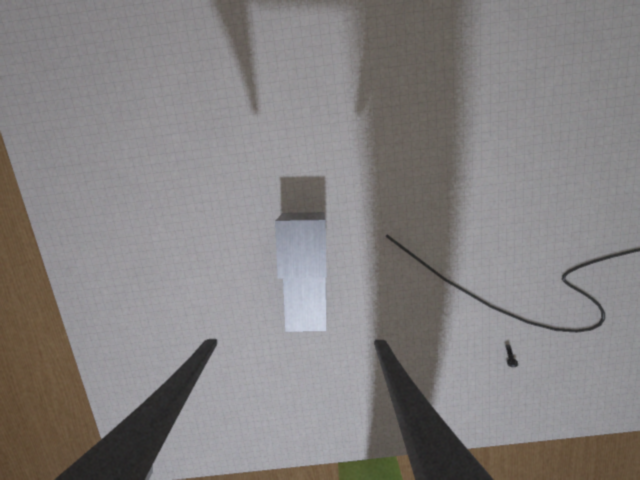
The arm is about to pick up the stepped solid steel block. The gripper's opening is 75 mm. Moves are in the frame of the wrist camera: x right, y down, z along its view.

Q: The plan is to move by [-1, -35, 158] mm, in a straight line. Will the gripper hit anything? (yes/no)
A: no
